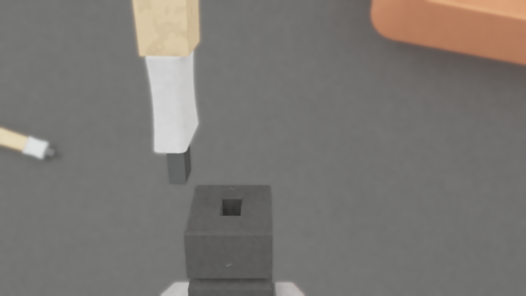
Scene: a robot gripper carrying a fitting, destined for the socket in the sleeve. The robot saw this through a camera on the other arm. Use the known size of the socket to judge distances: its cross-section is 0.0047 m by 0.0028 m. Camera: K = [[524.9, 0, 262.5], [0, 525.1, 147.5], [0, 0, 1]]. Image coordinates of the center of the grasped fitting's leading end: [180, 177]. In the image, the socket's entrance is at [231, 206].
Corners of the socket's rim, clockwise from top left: [222, 198], [241, 198], [240, 215], [219, 215]
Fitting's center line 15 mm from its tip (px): [172, 71]
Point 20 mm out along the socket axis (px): [227, 67]
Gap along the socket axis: 4.5 mm
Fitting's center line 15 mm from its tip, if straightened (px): [172, 71]
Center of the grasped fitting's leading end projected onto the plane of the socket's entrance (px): [182, 205]
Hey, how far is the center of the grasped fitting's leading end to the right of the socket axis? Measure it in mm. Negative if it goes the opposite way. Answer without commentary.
-6.8
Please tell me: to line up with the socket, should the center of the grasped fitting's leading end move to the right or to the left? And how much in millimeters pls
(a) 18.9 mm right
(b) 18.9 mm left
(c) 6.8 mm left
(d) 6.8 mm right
d
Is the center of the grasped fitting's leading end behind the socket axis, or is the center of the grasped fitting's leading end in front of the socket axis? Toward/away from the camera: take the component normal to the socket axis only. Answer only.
Behind
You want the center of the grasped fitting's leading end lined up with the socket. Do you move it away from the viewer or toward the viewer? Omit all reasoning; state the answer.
Toward
